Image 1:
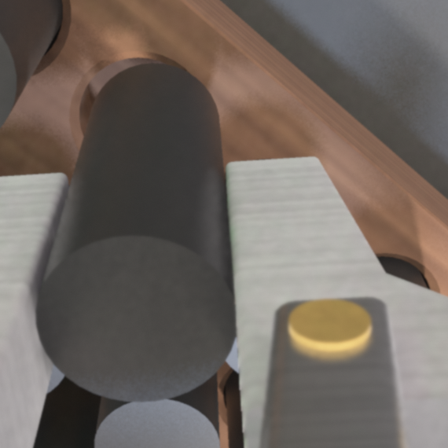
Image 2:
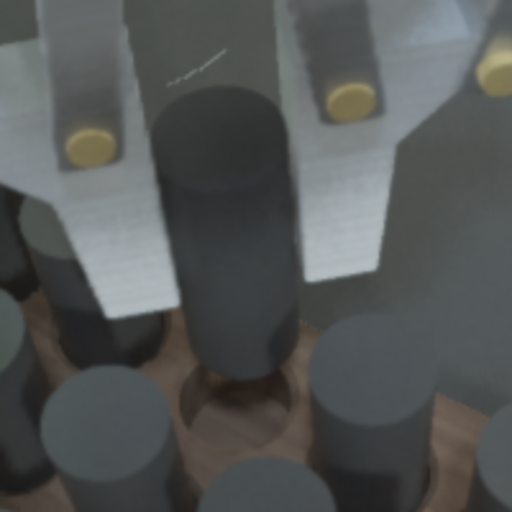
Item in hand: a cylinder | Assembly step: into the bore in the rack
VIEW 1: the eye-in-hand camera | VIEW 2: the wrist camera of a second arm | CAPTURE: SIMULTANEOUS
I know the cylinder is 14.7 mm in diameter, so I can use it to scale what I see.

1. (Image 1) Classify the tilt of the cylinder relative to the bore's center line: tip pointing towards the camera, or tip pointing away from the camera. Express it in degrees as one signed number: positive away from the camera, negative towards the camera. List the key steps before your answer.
If it were straight, the cylinder would be seen about 20° from end-on
It's seen about 21° from end-on
Its rear end leans 21 - 20 = 1° away from the camera, so its tip points towards the camera
So: -1
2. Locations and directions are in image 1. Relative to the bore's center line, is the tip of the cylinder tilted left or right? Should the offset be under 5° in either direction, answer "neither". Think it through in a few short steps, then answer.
Tip at (154, 127)
30 mm back along its center line: (142, 262)
If it were straight, that would be at (139, 256)
The difference has a component of 3.7 px right
At about 12.23 px/mm, that's 3.7 / 12.23 = 0.3 mm
Its rear end leans asin(0.3 / 30) = 1° that way, so its tip points left
So: neither
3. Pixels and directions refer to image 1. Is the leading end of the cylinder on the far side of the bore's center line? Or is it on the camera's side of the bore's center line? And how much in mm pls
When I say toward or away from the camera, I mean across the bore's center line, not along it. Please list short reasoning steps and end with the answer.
Image 1: tip at (154, 127), bore at (139, 121)
Image 2: tip at (243, 330), bore at (234, 395)
Let g be the gap along the axis, d the offset away from image 1's camera, and s the offset to the right in image 1
s ≈ 1.9 mm
In image 1 it looks 0.4 mm out along the axis: 0.34 g + 0.94 d - 0.02 s = 0.4
In image 2 it looks 8.2 mm out along the axis: 0.5 g - 0.85 d - 0.18 s = 8.2
Solving: g = 11.1 mm, d = -3.5 mm
So: camera's side, 3.5 mm
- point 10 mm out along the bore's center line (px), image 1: (134, 150)
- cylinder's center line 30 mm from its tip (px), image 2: (225, 188)
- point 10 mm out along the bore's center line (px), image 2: (227, 357)
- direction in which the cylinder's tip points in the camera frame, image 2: [0.01, 0.60, 0.80]
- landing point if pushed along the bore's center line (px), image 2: (249, 373)
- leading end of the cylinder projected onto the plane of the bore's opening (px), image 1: (158, 96)
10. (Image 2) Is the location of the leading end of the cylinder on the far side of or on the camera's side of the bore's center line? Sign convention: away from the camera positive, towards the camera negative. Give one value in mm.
3.2
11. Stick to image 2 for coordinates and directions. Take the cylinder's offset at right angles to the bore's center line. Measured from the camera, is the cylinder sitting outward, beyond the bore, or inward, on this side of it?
Outward
